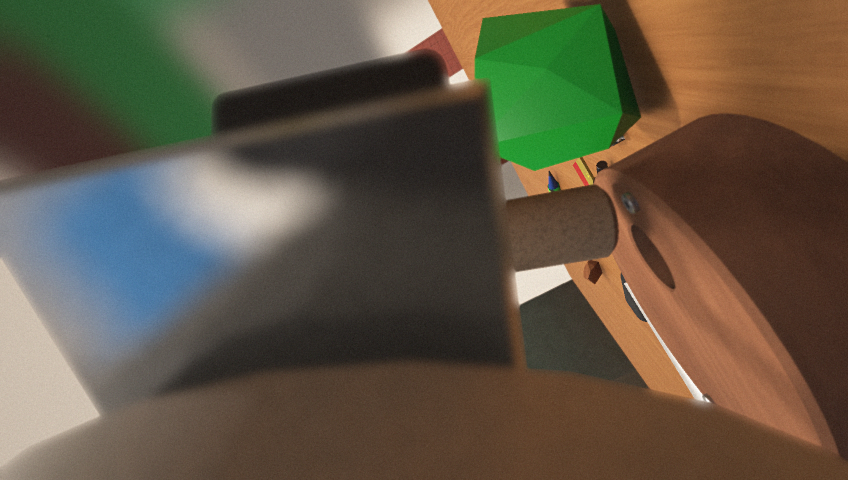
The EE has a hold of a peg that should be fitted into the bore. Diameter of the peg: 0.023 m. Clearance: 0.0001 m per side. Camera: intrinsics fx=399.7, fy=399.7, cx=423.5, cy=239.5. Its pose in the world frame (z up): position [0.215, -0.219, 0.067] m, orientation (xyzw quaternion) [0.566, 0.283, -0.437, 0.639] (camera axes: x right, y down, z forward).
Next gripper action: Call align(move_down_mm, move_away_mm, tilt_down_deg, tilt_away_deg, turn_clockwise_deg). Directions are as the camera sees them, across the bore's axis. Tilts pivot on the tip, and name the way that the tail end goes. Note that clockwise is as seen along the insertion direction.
align(16.4, 9.2, 17, 10, 0)
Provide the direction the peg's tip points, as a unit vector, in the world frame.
[0.31, -0.14, -0.94]
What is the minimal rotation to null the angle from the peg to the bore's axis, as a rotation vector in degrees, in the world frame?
[8, 18, 0]
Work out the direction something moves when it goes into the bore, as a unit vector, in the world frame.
[0.00, 0.00, -1.00]
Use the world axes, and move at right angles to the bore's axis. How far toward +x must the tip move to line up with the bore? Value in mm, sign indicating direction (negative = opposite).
17.2
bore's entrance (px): (650, 257)
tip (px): (605, 219)
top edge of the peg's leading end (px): (598, 190)
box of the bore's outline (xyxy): [628, 225, 673, 289]
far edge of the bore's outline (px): (641, 259)
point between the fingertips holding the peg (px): (432, 241)
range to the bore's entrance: 14.7 cm
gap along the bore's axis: 7.3 mm
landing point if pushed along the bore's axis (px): (628, 208)
